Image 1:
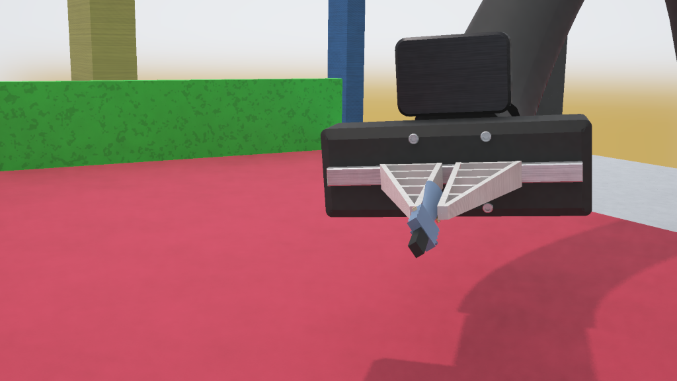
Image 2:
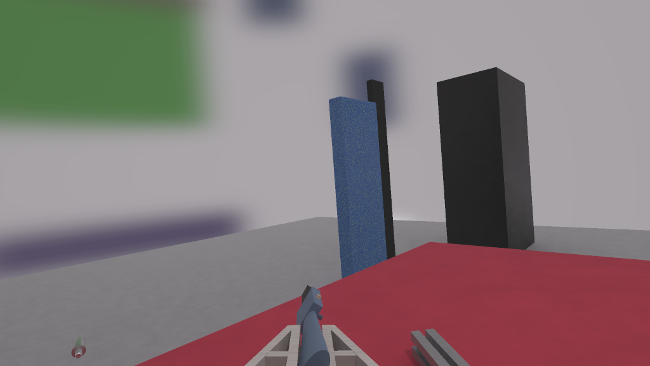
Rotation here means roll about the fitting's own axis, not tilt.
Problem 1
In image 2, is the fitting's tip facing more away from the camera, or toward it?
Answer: away

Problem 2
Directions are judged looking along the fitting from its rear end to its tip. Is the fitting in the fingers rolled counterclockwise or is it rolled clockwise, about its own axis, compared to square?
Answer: clockwise

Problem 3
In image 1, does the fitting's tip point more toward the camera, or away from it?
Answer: toward
